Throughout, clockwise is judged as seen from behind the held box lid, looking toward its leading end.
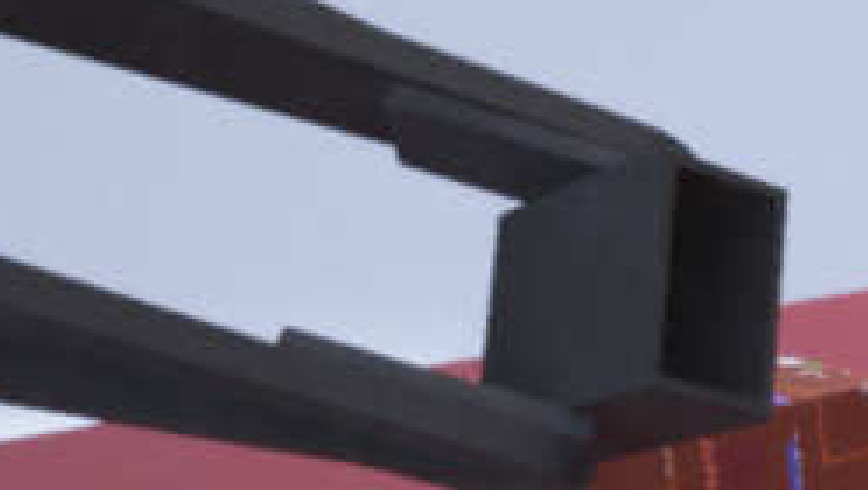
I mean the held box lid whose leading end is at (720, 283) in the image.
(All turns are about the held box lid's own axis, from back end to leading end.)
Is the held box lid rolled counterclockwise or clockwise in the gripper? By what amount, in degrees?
Clockwise, 16°
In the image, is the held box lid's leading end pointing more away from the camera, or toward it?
Toward
